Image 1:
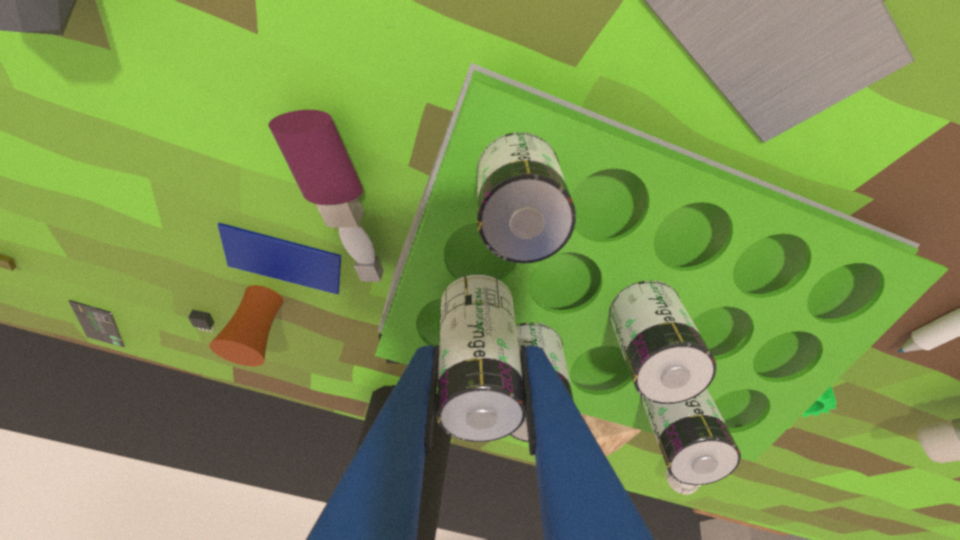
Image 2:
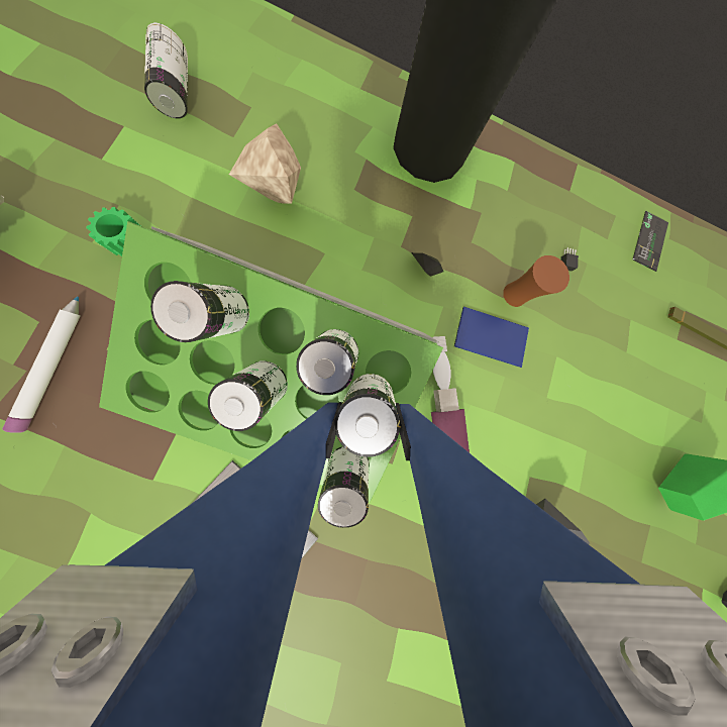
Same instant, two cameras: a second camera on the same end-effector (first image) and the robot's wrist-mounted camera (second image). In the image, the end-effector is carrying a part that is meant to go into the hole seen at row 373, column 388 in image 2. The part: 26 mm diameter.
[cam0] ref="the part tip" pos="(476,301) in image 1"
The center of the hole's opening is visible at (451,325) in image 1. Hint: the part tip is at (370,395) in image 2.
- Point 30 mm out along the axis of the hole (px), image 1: (446,380)
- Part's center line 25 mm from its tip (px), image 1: (479,352)
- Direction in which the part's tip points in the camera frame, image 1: [-0.03, -0.62, 0.79]
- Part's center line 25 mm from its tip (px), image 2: (369,407)
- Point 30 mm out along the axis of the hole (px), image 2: (392,390)
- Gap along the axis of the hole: 3 mm
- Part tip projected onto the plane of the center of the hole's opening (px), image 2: (370,393)
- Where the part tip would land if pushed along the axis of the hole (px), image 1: (477,297)

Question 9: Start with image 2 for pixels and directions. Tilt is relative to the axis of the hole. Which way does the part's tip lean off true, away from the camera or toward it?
Away

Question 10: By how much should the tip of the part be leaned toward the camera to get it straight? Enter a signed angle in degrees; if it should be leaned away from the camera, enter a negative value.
7°

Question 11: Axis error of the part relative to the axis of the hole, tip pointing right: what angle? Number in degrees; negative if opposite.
1

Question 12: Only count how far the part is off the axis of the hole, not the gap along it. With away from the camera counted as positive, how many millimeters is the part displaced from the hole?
12 mm

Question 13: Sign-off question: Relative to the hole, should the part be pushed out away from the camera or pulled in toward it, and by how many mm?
In toward the camera, 12 mm

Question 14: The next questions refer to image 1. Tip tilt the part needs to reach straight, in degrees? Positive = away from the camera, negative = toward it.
+7°
